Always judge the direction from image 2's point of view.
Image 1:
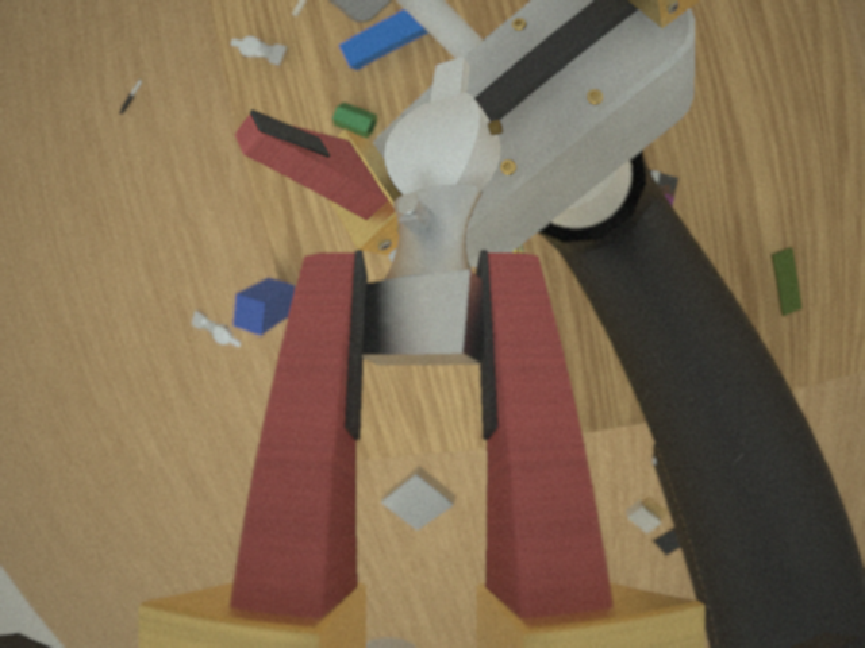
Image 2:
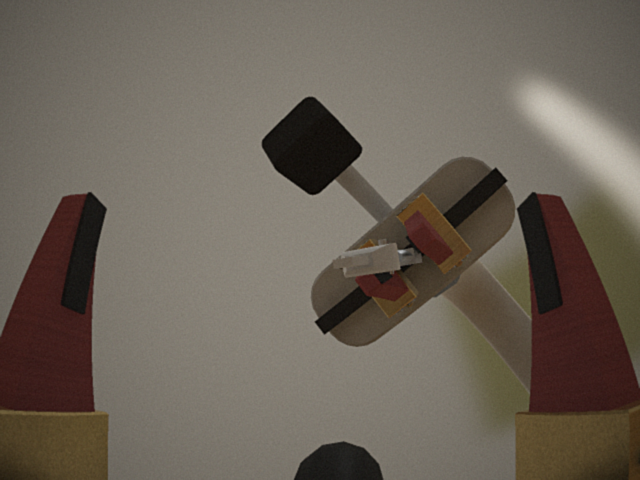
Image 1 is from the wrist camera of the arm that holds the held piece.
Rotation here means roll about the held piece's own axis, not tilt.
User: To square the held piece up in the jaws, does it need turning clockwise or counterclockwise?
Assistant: counterclockwise
